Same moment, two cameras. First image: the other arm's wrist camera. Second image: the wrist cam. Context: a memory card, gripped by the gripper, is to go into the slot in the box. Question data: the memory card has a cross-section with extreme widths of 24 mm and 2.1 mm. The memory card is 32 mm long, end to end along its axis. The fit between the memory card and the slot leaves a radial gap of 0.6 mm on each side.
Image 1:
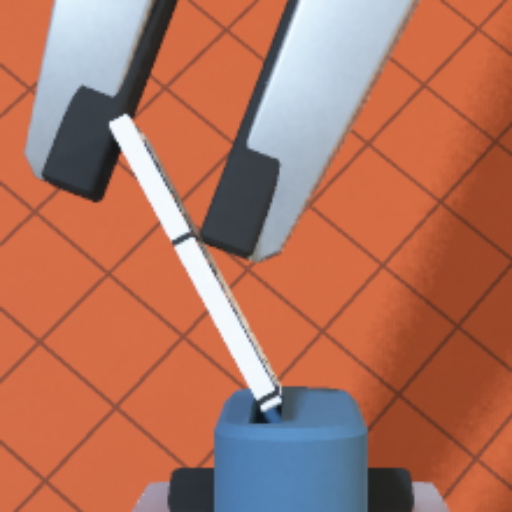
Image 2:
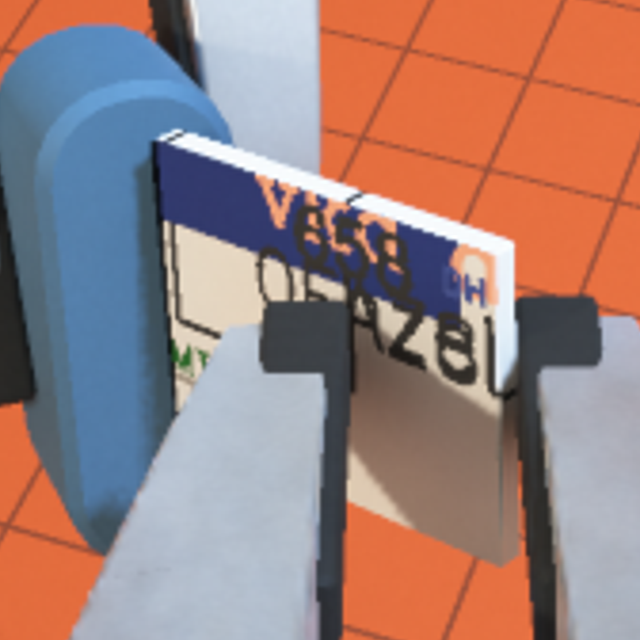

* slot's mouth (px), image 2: x=184, y=293
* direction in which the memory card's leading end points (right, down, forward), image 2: [-0.76, -0.21, 0.61]

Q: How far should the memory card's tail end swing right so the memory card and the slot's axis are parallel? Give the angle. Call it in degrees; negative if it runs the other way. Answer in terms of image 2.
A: -28

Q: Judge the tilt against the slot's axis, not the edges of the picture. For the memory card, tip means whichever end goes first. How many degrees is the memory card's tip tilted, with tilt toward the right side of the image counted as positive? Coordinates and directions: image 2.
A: -28°
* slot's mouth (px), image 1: x=266, y=408
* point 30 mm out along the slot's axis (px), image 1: x=266, y=125
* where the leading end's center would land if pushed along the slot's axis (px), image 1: x=273, y=410
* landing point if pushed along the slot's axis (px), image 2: x=172, y=274
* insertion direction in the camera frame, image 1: [0.00, 1.00, 0.08]
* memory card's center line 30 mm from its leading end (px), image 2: x=486, y=400

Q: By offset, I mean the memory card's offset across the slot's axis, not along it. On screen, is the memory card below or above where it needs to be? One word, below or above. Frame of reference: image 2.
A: above

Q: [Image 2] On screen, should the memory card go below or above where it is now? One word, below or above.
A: below
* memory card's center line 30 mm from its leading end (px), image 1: x=139, y=149
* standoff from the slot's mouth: 1 mm
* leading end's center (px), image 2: x=176, y=280
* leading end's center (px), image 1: x=273, y=399
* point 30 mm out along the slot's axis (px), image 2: x=310, y=463

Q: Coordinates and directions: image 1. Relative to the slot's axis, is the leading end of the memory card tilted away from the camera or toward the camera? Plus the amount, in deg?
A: toward, 3 degrees

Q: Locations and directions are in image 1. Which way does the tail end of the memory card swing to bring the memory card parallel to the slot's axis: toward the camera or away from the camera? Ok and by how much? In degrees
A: toward, 3 degrees

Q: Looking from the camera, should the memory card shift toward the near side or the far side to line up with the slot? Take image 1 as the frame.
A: Far side

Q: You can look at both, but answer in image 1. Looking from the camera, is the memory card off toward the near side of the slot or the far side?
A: Near side
